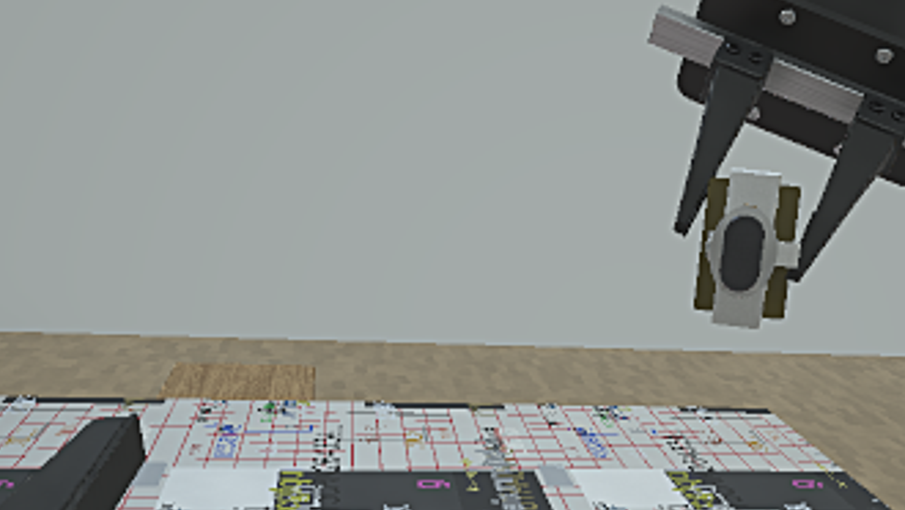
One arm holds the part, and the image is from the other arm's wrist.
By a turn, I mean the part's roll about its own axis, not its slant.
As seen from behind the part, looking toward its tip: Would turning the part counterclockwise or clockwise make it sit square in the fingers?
Counterclockwise

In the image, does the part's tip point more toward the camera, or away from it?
Toward

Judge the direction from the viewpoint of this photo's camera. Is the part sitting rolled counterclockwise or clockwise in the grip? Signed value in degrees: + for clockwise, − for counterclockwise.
-16

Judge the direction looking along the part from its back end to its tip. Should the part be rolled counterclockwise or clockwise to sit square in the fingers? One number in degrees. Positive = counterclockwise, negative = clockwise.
16
